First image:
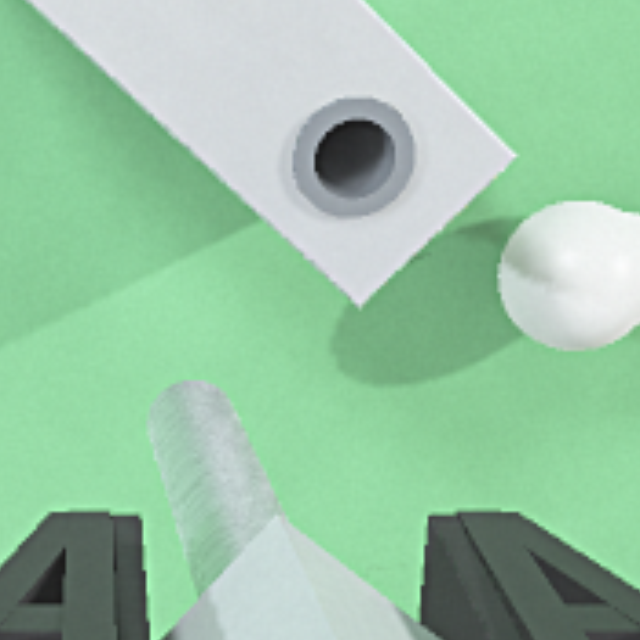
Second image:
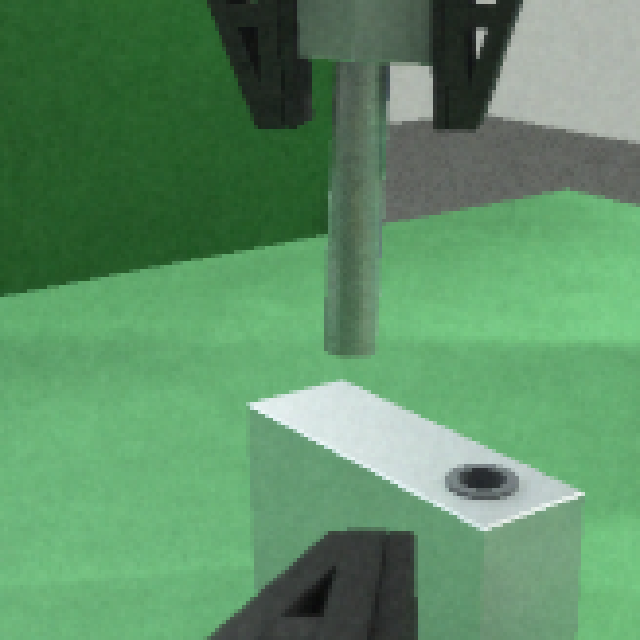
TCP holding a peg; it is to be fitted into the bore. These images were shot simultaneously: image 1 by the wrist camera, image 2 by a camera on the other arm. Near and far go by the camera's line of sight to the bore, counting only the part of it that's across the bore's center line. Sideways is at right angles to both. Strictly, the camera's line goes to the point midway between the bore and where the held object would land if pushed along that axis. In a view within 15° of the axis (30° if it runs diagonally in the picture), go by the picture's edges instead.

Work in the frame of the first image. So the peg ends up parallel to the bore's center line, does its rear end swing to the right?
No

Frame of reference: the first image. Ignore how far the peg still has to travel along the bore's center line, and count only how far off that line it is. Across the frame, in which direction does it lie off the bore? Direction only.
left

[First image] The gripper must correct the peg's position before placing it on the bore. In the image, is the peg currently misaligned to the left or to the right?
To the left

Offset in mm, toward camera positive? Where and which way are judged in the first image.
-7.4 mm

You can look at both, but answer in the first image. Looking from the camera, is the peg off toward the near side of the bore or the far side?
Far side

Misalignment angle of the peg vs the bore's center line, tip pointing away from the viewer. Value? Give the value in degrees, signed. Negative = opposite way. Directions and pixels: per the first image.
+3

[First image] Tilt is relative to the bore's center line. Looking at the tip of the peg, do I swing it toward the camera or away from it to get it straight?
Toward
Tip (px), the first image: (191, 422)
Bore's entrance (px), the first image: (354, 159)
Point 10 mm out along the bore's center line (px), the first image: (373, 183)
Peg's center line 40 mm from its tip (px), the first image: (266, 614)
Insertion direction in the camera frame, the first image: [-0.04, -0.41, 0.91]
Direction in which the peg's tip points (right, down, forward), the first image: [-0.07, -0.33, 0.94]
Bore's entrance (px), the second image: (482, 478)
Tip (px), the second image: (349, 350)
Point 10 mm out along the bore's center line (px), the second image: (484, 428)
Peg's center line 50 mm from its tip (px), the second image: (363, 36)
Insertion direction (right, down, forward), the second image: [-0.03, 0.93, 0.37]
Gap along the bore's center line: 29.8 mm
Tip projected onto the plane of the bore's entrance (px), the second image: (351, 513)
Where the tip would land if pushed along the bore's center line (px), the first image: (166, 314)
